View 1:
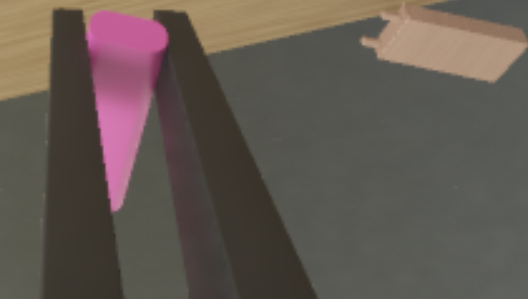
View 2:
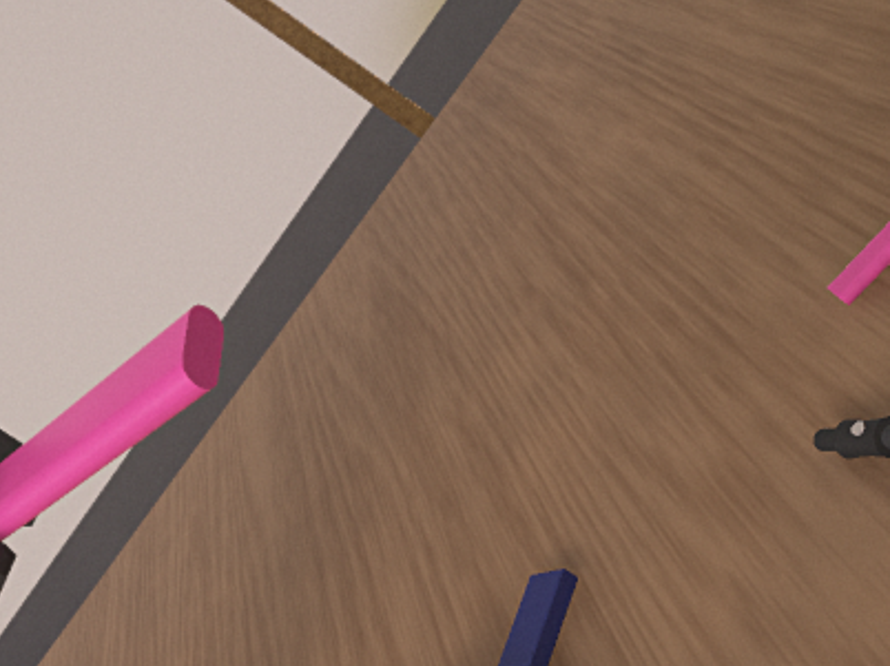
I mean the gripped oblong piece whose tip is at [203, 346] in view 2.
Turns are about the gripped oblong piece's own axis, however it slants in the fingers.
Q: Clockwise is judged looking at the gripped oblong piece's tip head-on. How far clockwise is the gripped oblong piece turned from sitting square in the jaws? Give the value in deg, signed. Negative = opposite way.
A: -12

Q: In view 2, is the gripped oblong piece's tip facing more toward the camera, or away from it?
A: Toward

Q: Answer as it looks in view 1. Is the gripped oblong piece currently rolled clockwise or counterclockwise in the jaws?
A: Clockwise

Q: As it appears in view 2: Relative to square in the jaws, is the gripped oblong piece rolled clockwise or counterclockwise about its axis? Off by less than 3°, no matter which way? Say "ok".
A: Counterclockwise
